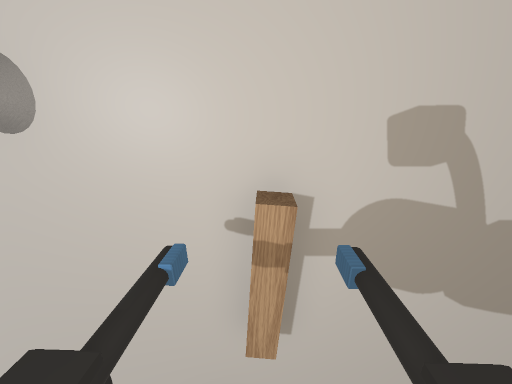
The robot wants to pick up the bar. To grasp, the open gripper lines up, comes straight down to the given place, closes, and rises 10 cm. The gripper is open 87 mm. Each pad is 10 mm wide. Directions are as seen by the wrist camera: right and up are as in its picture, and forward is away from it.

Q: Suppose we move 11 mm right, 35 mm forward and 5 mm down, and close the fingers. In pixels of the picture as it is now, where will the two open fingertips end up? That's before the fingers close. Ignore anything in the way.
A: (217, 245) and (332, 246)

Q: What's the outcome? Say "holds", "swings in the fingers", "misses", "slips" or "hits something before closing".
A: holds
